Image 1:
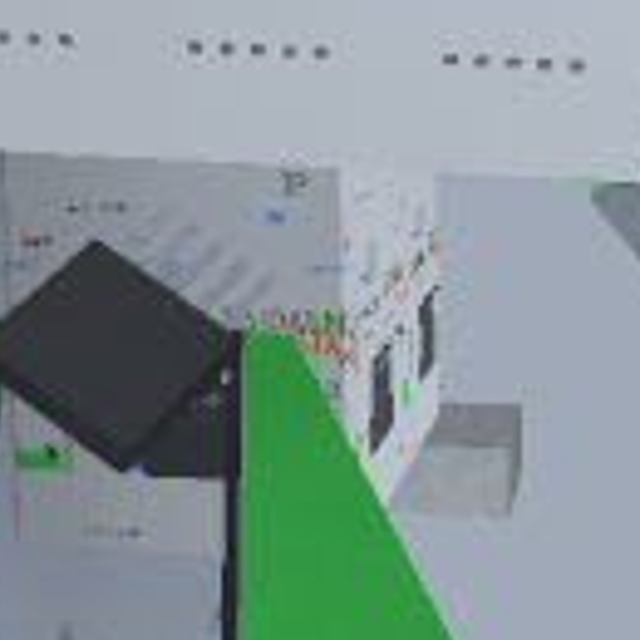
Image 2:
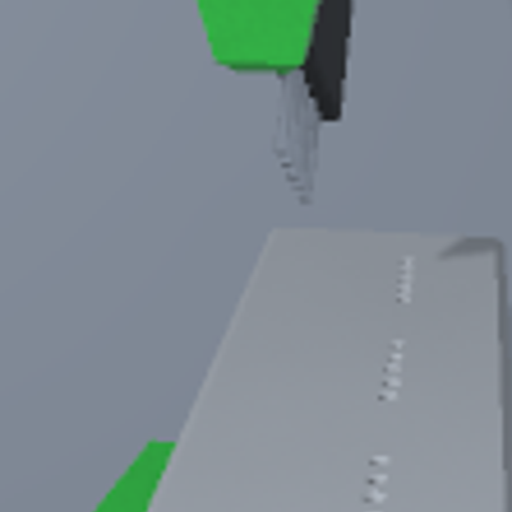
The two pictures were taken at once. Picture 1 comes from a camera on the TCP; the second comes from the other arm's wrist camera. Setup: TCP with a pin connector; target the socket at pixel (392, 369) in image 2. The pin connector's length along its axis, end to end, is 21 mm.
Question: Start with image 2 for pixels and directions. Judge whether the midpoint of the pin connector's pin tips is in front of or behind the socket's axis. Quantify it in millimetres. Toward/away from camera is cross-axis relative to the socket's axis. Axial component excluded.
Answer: Behind, 2.8 mm
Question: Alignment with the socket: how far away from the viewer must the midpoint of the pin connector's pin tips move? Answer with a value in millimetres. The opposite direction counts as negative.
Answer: -2.8
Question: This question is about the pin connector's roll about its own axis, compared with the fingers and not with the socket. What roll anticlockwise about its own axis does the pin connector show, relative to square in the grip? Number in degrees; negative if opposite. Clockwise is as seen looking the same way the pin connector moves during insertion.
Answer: -6
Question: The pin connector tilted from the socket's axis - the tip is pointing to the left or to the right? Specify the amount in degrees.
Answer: Left, 4°
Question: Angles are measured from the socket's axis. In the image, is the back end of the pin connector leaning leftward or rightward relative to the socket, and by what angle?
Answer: Rightward, 4°
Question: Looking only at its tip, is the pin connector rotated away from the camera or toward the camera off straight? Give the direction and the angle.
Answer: Toward the camera, 35°
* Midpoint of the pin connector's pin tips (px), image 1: [221, 244]
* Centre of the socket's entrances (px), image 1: [256, 50]
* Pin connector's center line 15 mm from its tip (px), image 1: [99, 360]
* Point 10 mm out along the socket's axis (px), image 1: [255, 137]
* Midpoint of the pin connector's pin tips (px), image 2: [293, 178]
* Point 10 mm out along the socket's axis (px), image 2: [397, 243]
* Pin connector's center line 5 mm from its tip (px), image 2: [300, 115]
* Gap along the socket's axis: 14.0 mm
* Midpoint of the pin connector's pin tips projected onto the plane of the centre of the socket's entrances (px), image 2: [291, 353]
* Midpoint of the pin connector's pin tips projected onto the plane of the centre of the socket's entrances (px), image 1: [226, 119]
